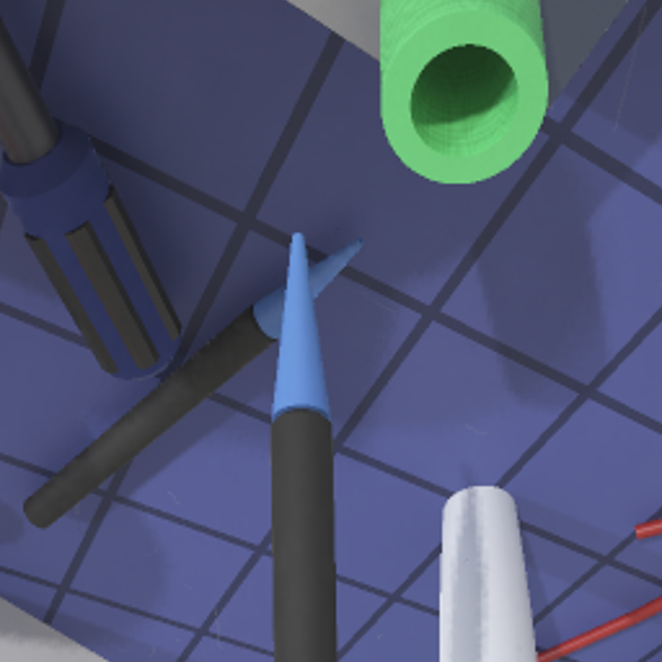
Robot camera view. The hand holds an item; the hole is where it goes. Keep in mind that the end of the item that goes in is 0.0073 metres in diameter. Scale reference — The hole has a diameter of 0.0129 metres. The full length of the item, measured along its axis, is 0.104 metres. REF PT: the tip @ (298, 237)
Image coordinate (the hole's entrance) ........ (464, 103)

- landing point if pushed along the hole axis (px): (299, 190)
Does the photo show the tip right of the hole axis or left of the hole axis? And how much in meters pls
left, 0.0205 m
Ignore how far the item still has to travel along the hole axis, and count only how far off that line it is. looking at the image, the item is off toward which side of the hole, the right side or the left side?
the left side
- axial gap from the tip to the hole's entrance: 0.0087 m
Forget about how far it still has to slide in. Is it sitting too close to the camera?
No
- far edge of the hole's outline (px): (461, 157)
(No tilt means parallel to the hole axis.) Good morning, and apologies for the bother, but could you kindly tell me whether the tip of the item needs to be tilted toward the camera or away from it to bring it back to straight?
Away
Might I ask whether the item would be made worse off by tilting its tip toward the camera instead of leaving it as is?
Yes
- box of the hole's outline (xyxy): [410, 44, 518, 156]
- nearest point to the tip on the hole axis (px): (467, 151)
